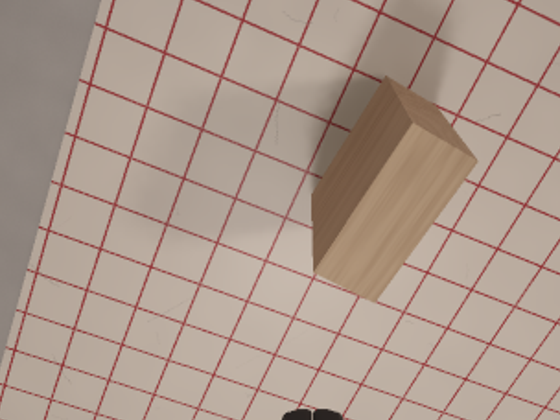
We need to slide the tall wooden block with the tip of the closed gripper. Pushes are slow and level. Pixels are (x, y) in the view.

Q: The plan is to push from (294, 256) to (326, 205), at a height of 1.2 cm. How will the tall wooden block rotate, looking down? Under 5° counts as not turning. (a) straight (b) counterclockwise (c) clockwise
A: a
